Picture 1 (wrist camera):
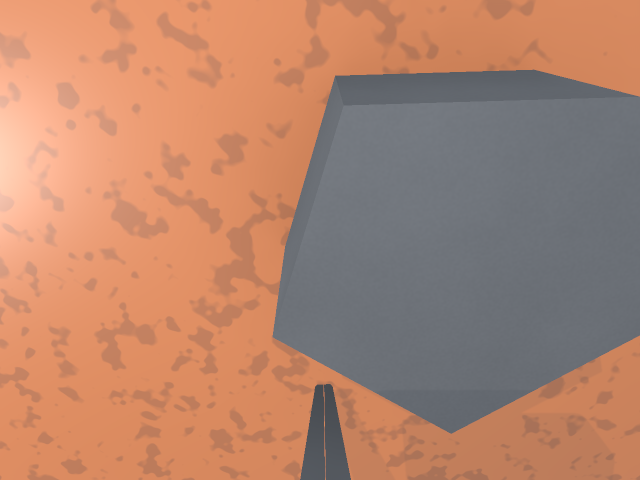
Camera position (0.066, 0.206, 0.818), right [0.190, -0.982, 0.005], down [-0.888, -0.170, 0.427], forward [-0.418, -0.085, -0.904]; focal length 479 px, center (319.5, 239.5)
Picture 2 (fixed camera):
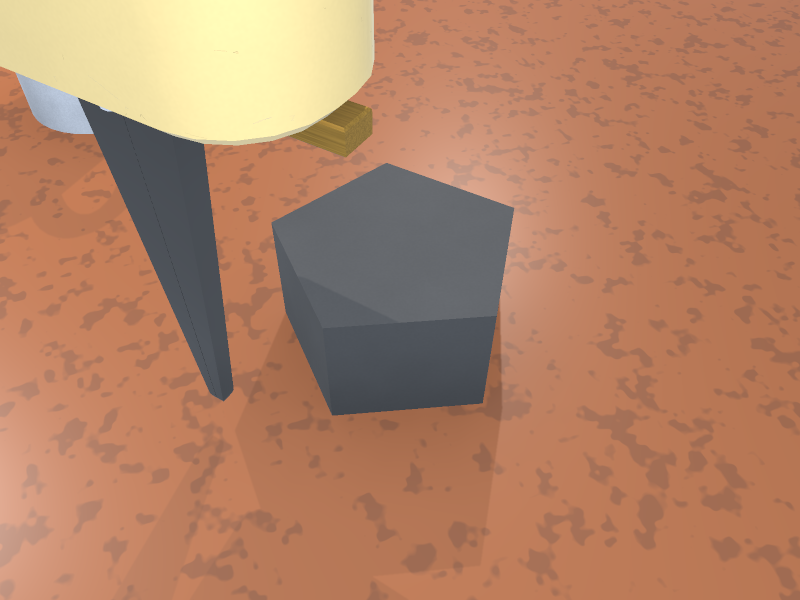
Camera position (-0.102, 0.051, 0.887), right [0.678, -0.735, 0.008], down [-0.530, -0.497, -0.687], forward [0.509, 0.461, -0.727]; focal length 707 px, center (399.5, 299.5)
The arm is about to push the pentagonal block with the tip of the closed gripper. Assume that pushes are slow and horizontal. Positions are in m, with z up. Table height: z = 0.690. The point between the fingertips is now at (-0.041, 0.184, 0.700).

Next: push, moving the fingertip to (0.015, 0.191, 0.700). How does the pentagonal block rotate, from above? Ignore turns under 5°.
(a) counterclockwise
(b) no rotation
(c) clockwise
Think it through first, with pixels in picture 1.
The push goes from (323, 389) to (336, 229).
In picture 1, it goes mostly up.
The center of mass is at (444, 233). Projected to the push's height, it's at (433, 214).
The push's line passes left of the center of mass.
Pushing up, left of the center of mass, turns it clockwise.
Answer: c

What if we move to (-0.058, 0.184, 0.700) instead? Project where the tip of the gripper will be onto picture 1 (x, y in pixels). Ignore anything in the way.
(314, 427)
